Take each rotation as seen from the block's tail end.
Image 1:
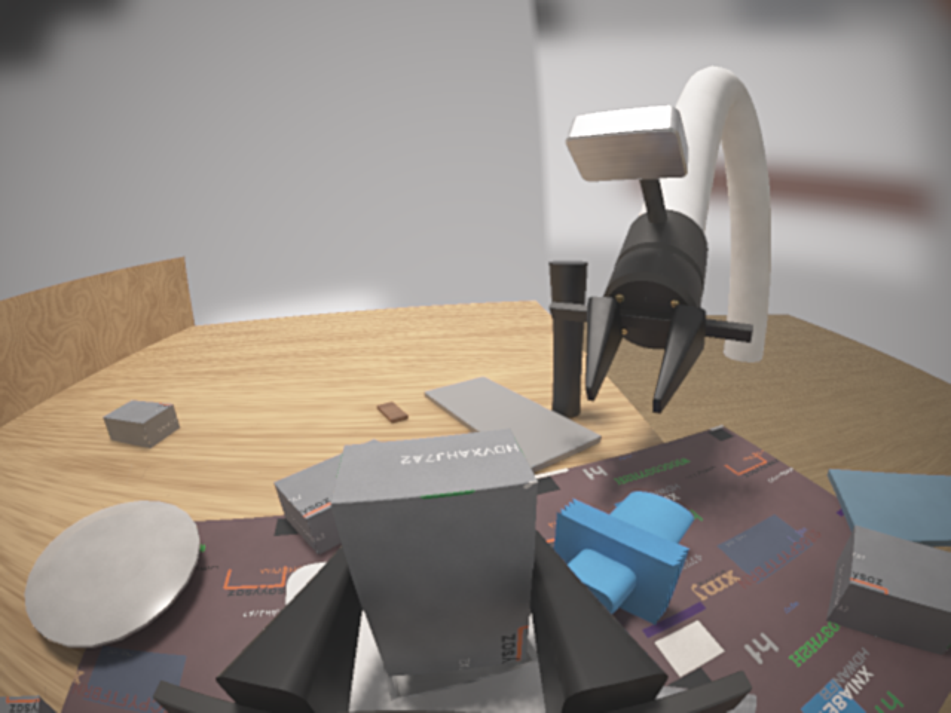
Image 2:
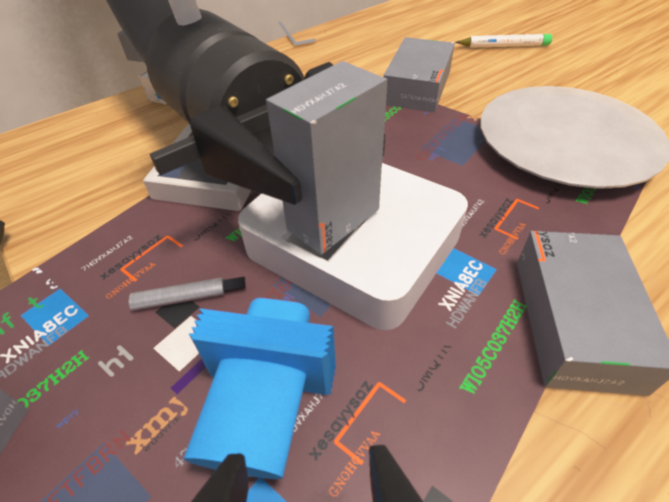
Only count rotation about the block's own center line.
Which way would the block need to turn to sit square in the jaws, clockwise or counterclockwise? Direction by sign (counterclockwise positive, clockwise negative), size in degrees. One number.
-7
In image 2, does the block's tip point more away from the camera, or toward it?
Away
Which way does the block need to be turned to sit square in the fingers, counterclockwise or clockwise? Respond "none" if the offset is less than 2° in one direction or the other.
Clockwise
